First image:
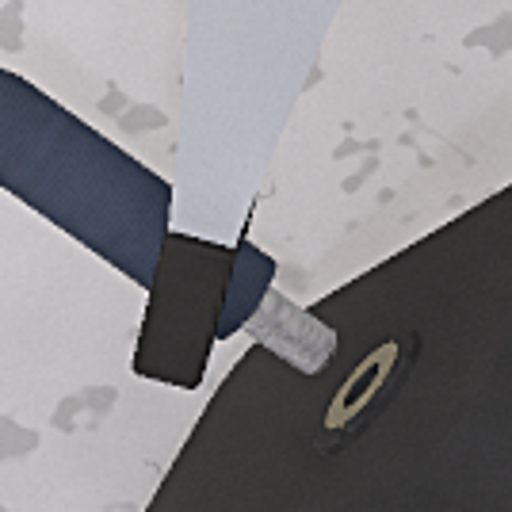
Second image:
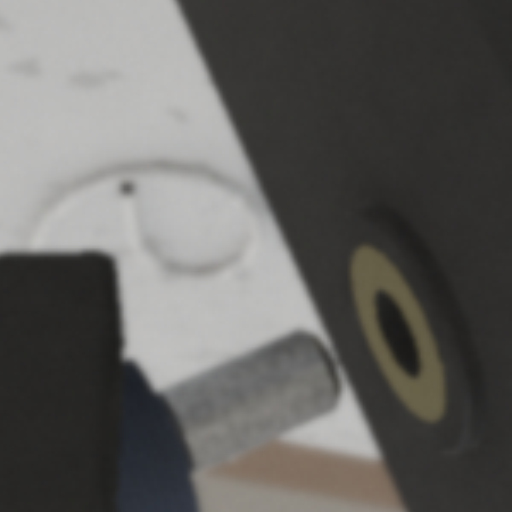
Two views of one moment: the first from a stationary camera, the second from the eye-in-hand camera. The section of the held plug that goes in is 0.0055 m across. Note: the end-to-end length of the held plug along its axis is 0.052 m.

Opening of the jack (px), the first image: (361, 385)
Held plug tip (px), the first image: (326, 358)
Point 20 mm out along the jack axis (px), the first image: (218, 271)
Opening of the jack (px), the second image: (397, 333)
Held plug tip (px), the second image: (328, 364)
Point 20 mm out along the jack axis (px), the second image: (101, 464)
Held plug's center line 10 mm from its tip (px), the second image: (179, 431)
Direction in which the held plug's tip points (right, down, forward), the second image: [0.88, -0.35, 0.30]
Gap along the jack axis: 0.0049 m
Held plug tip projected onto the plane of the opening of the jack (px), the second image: (397, 333)
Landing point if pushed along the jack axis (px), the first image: (361, 385)
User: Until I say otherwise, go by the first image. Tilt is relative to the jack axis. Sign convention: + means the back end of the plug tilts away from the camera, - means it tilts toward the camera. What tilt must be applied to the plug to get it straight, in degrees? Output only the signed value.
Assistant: +2
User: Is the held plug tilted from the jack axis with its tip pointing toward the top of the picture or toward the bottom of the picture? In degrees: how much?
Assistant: 3 deg up
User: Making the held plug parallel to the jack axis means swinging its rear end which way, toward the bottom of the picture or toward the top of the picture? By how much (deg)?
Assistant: 3 deg up
